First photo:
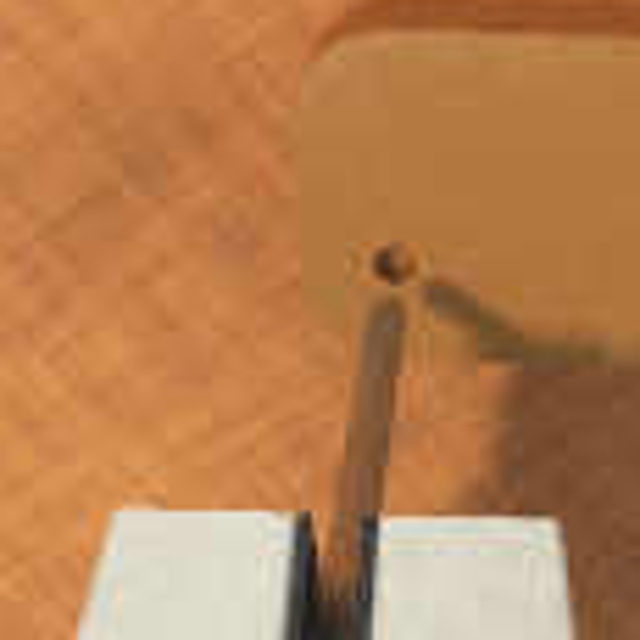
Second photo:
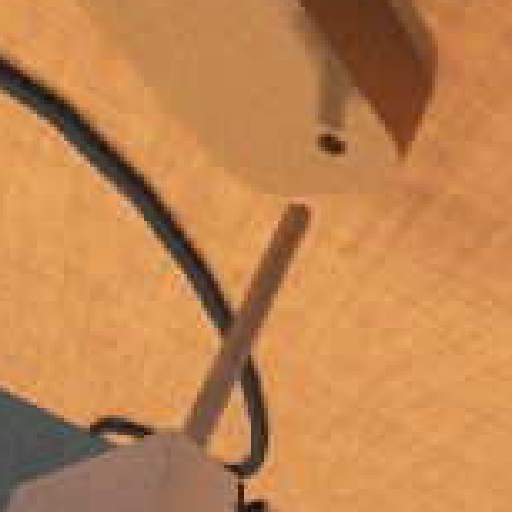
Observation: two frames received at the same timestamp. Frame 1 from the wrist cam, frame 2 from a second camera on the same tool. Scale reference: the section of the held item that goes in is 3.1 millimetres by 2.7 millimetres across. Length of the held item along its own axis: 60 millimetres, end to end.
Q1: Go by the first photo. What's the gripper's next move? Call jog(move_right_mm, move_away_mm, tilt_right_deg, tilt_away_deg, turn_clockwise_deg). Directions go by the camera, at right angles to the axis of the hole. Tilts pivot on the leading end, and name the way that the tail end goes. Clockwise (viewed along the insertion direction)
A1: jog(0.0, 0.1, 0, 0, 0)
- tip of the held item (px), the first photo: (388, 312)
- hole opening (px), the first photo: (395, 266)
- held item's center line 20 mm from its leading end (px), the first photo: (368, 437)
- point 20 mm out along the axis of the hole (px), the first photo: (378, 377)
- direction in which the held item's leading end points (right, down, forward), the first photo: [-0.02, -0.50, 0.86]
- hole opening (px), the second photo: (331, 145)
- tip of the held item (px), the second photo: (300, 210)
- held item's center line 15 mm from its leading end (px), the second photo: (246, 326)
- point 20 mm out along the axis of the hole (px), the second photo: (261, 294)
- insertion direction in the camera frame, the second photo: [0.37, -0.87, 0.31]
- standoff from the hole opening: 9 mm
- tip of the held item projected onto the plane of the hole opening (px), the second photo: (330, 145)
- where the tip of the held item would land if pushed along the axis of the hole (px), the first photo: (395, 265)
